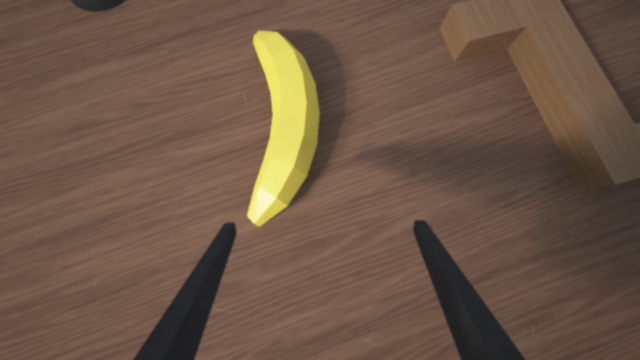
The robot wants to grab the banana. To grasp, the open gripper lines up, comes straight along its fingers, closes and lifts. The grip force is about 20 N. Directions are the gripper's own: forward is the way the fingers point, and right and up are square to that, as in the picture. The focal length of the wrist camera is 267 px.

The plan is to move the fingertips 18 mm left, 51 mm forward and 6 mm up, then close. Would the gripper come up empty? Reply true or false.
true
